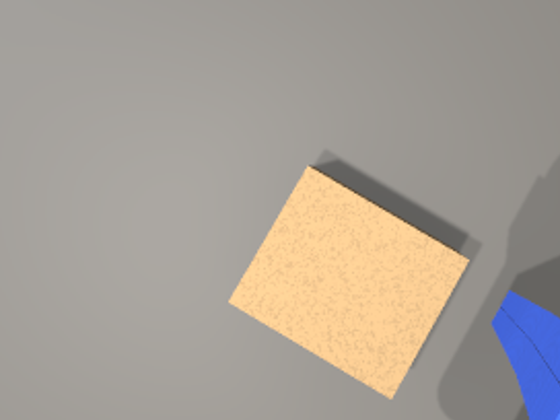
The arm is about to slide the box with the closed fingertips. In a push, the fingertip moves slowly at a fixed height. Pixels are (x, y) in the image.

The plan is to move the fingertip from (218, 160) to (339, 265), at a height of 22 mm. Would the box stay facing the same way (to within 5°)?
Yes
